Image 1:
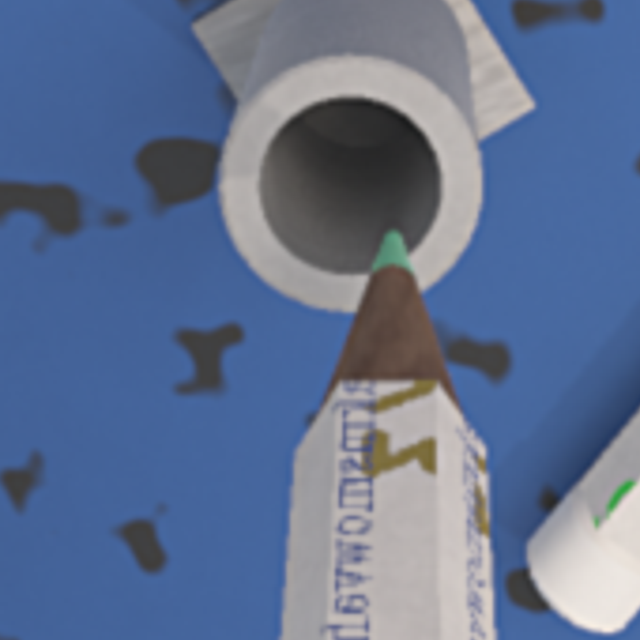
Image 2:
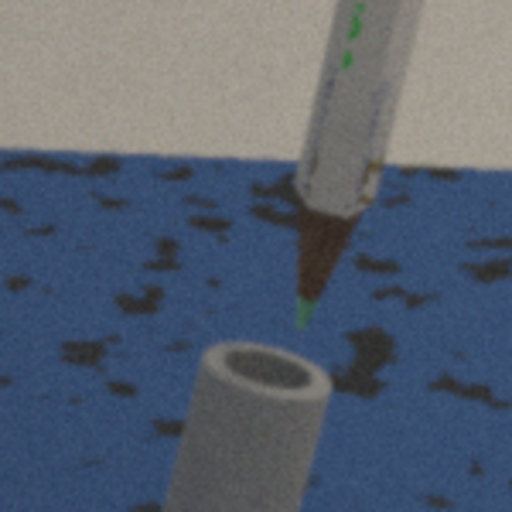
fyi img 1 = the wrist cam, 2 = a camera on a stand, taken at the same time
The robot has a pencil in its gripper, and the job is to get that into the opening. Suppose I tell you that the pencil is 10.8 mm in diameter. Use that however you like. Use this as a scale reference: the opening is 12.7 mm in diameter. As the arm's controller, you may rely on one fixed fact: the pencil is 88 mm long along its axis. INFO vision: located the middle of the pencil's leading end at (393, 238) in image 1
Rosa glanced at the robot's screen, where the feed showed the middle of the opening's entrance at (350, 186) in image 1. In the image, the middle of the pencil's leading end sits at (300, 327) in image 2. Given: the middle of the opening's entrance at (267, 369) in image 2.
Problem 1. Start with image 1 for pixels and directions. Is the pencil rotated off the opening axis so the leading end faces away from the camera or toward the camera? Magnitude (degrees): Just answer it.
toward, 15.8°

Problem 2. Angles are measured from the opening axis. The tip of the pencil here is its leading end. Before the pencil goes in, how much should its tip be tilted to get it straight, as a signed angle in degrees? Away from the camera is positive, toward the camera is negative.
+15.8°

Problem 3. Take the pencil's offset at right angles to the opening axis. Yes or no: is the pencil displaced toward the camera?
No

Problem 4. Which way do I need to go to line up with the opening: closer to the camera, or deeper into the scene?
Closer to the camera.

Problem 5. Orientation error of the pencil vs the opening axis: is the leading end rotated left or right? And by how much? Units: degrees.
left, 1.2°
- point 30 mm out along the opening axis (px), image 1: (335, 328)
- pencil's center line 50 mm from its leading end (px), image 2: (377, 14)
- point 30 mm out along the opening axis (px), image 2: (322, 163)
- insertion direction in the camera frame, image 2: [-0.22, 0.86, 0.46]
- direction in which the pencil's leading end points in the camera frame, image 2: [-0.15, 0.71, 0.69]
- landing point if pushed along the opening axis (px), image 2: (287, 378)
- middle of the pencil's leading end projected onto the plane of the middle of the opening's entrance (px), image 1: (394, 207)

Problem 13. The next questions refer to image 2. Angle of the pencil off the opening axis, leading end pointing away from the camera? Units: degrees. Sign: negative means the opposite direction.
+15.8

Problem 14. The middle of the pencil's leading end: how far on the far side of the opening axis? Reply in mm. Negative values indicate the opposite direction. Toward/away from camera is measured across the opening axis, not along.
-1.7
